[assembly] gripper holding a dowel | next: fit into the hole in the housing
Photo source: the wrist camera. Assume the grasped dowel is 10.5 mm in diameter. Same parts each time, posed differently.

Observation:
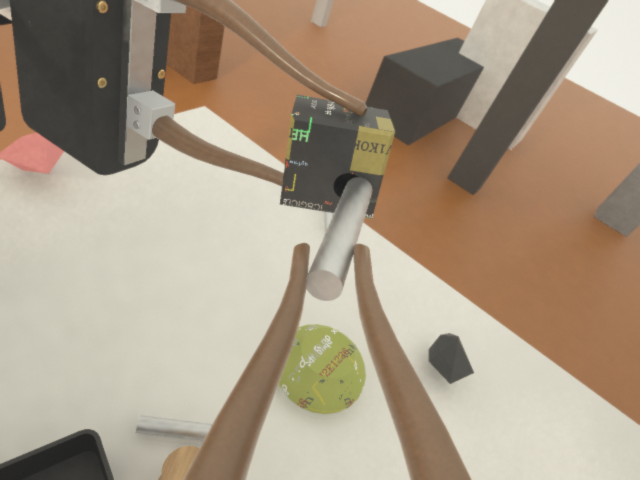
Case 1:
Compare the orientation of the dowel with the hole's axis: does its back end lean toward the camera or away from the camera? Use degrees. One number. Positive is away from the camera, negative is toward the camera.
-2
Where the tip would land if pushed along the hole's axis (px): (358, 187)
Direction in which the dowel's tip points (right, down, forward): [0.23, -0.51, 0.83]

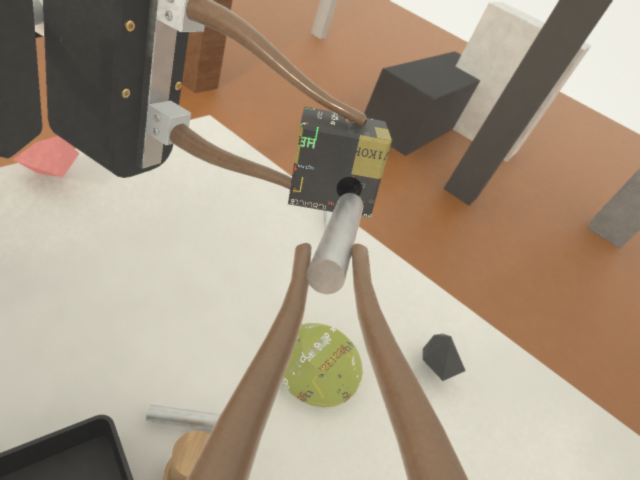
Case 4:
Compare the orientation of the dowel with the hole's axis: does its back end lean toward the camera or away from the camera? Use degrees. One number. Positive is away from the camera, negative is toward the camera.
-9
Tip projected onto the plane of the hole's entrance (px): (348, 184)
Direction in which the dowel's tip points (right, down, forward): [0.17, -0.38, 0.91]

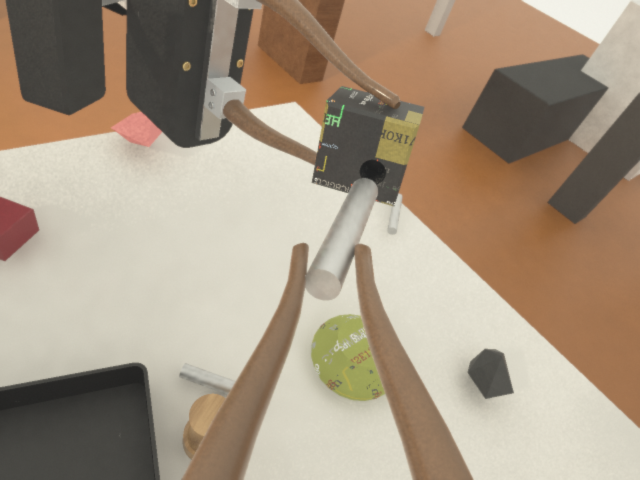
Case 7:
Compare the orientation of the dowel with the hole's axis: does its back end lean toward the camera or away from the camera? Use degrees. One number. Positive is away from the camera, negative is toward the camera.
0
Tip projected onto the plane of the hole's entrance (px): (372, 172)
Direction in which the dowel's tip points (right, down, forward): [0.27, -0.51, 0.82]

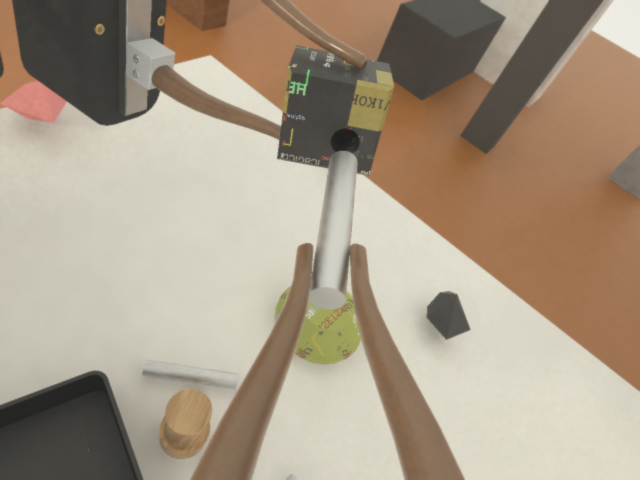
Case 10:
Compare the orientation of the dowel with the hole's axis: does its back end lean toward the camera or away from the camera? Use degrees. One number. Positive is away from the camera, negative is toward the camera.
9
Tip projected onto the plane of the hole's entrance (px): (343, 149)
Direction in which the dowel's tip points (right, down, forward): [0.11, -0.73, 0.68]

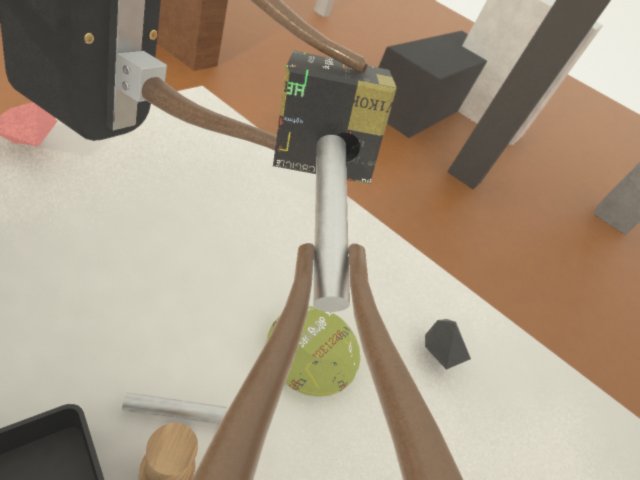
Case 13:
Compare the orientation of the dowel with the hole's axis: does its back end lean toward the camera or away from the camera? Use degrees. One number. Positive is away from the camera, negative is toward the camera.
24
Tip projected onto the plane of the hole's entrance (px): (331, 142)
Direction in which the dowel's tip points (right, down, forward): [0.01, -0.84, 0.54]

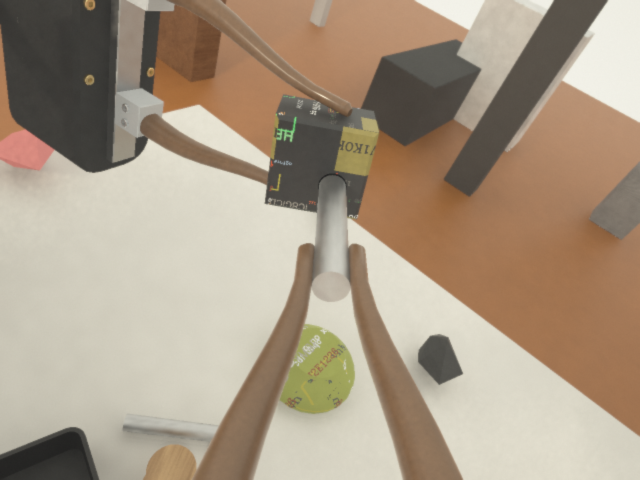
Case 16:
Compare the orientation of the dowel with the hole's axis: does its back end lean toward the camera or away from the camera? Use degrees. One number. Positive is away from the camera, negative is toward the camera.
0
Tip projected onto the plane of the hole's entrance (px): (332, 186)
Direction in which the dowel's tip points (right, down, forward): [0.03, -0.53, 0.84]
